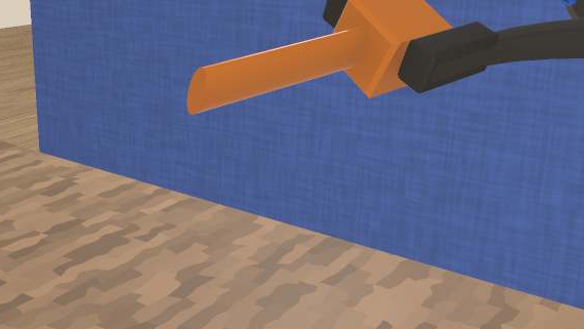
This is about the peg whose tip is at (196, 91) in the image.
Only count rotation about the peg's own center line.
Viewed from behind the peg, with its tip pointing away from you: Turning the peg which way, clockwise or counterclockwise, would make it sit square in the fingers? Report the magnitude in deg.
Clockwise, 9.8 degrees
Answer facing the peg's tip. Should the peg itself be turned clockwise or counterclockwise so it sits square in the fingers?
Counterclockwise
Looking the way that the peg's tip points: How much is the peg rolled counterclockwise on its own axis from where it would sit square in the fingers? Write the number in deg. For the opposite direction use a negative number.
9.8
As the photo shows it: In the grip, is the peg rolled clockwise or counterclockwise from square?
Clockwise
